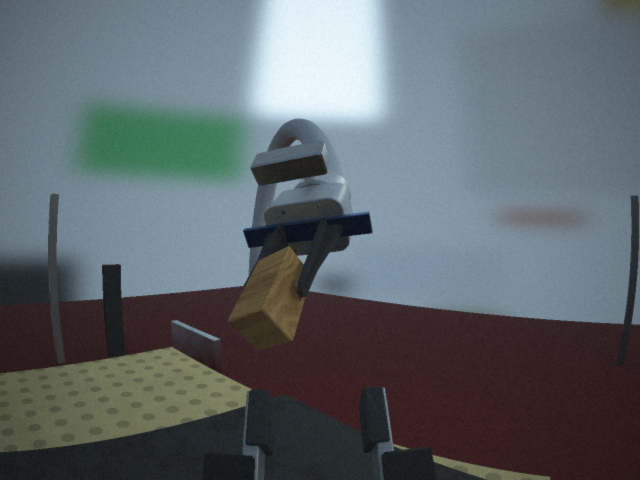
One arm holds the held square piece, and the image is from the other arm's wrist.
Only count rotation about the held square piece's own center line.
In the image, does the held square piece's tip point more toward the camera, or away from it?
Toward
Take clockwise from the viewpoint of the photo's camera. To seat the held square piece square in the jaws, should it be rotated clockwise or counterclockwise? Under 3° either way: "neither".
Clockwise
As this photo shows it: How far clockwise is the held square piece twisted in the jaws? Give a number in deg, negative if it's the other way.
-19
